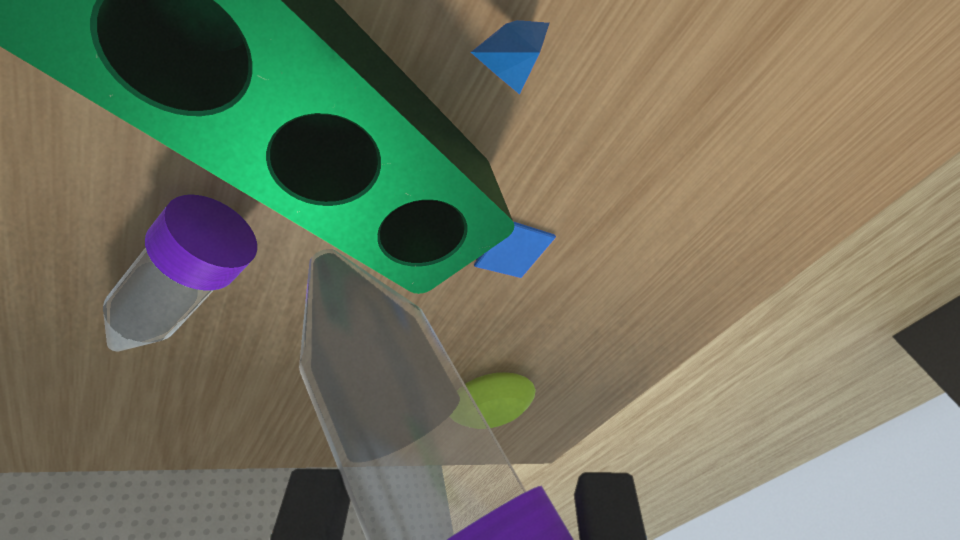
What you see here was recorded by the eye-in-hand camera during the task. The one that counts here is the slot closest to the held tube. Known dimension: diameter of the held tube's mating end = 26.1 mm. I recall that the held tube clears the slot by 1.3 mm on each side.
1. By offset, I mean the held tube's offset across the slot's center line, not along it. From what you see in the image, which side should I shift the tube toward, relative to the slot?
The right

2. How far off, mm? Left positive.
1.0 mm

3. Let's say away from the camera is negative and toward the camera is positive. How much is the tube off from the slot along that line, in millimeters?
+1.8 mm

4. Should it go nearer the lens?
No

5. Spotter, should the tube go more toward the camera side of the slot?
No

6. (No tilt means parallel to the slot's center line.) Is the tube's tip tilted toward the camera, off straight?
Yes.

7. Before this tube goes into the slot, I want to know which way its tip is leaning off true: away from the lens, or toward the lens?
Toward the lens

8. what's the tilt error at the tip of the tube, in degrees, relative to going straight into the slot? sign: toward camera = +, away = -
+5°

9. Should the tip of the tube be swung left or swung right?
It should be swung right.

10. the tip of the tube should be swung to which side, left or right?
right

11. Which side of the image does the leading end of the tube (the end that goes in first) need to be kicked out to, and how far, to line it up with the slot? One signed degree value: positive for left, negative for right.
-19°
